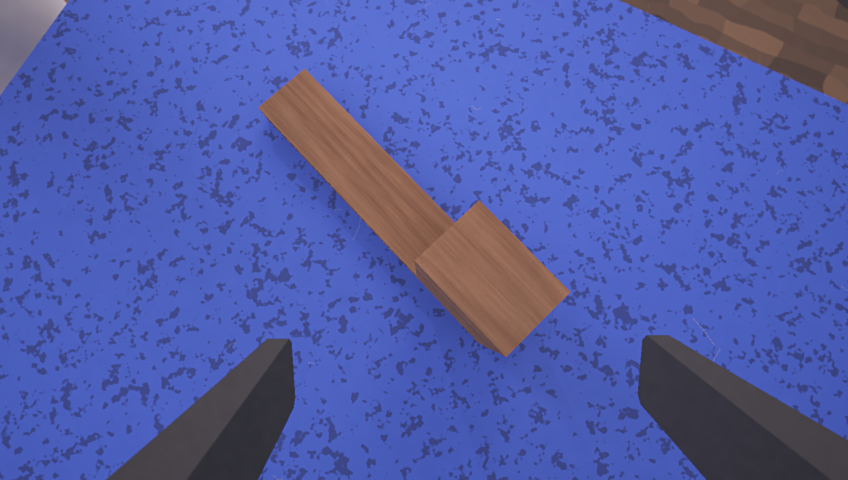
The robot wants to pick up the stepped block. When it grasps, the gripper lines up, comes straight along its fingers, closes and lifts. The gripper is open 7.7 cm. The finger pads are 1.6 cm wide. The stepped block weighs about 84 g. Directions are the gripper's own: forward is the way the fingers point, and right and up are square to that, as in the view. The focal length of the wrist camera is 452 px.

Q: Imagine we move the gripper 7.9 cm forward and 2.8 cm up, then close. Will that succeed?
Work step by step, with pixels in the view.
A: Open fingertips: [347, 204] and [548, 203]
Their height above the table: 5.4 cm
Way in: clear.
The fingers overlap it by 2.3 cm from their tips.
They meet a corner or a slope.
That's too steep for friction to hold.
Answer: No

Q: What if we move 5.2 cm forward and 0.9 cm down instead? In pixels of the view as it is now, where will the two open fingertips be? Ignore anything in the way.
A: [337, 322] and [564, 320]

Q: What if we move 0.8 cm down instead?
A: [295, 403] and [637, 399]

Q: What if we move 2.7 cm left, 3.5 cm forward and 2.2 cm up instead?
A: [228, 245] and [495, 242]

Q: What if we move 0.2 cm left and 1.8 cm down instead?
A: [291, 444] and [626, 440]

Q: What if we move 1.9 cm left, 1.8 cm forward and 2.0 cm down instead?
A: [244, 410] and [530, 407]

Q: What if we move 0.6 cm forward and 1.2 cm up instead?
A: [298, 309] and [630, 306]

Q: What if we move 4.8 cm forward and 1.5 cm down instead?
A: [335, 343] and [566, 341]
